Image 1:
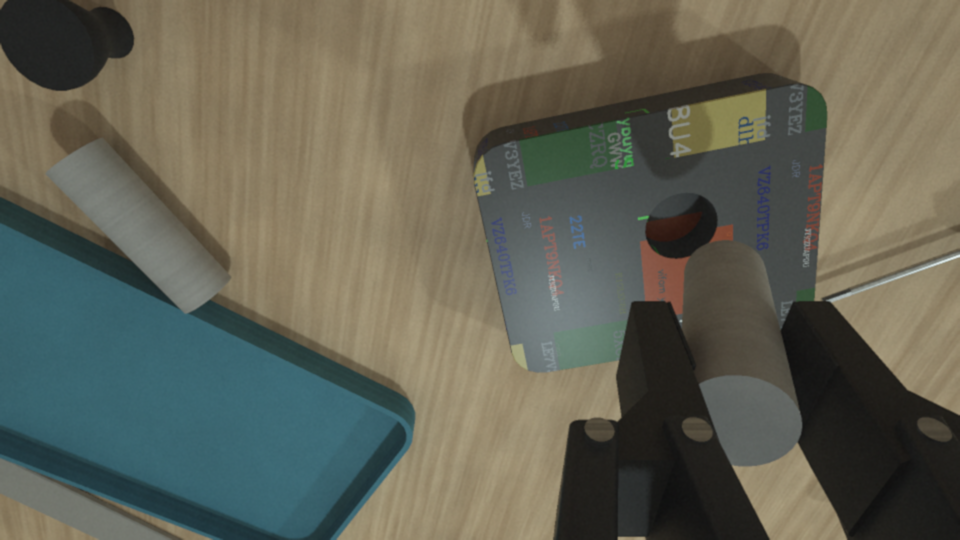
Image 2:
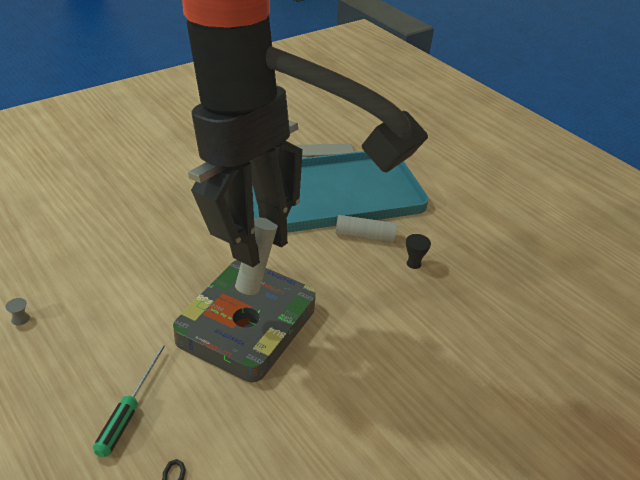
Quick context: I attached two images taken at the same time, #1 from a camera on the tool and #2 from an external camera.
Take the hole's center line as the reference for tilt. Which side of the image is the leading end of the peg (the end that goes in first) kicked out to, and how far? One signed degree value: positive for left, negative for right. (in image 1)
-19°
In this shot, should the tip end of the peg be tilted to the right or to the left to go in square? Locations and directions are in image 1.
It should be tilted to the left.
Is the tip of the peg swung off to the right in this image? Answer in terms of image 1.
Yes.
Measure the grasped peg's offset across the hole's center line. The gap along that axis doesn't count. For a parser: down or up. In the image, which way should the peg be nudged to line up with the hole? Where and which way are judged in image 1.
down
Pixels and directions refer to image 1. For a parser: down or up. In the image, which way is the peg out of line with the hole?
up
